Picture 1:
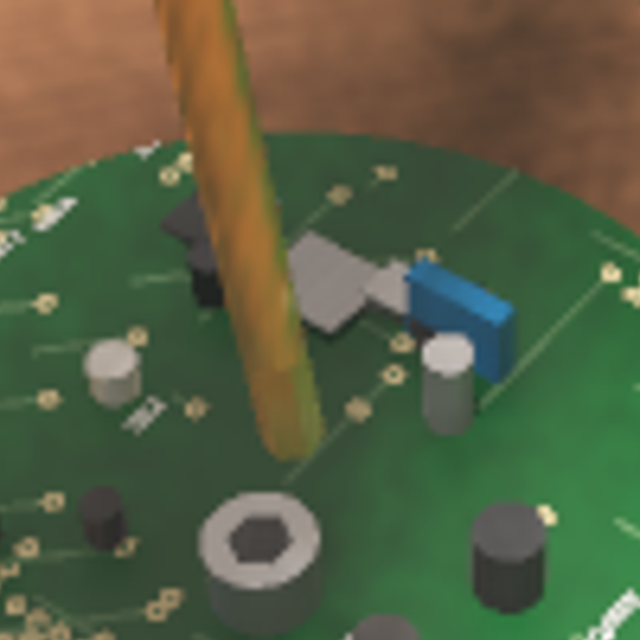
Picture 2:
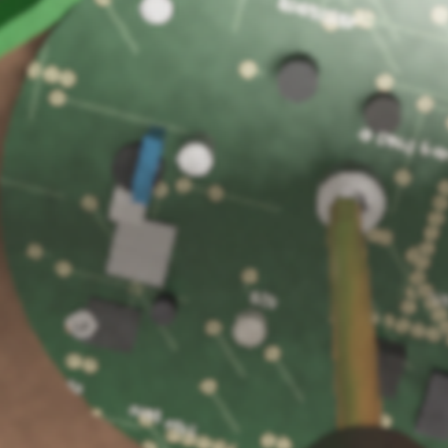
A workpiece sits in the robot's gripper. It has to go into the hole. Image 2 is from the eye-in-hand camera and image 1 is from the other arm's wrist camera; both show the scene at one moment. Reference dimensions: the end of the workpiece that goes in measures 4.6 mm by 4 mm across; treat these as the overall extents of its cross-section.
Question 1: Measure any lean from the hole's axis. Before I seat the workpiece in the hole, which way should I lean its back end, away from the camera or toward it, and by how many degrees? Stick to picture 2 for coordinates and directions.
Toward the camera, by 4 degrees.

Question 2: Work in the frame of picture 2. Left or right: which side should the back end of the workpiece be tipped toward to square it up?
Left

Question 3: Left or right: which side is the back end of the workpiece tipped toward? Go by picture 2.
Right

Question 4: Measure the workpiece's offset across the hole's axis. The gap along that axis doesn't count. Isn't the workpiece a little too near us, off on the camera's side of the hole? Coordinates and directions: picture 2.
Yes

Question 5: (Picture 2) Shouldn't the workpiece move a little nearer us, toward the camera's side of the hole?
No

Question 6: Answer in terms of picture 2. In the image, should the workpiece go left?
No

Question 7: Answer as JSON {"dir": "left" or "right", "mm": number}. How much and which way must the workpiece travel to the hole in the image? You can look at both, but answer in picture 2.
{"dir": "right", "mm": 1}

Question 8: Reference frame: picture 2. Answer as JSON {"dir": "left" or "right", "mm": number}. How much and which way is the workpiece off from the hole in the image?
{"dir": "left", "mm": 1}
